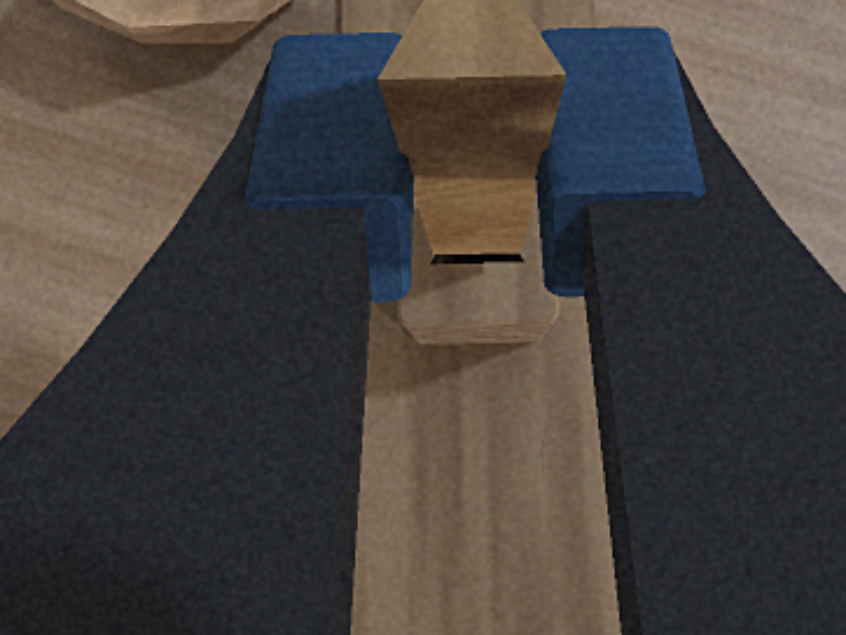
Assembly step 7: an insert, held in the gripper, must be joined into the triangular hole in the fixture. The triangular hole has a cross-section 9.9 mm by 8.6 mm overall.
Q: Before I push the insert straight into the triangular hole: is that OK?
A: Yes. It's lined up and straight, so slide it straight in.
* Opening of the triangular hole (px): x=476, y=235
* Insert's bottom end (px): x=476, y=228
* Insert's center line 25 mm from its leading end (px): x=475, y=189
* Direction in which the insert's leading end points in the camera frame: [0.00, 0.26, 0.97]
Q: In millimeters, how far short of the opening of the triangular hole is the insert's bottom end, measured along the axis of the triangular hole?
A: Unclear when looking along the axis: probably 1 to 16 mm. A side view would settle it.
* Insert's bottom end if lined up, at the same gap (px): x=476, y=226
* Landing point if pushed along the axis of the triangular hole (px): x=476, y=237
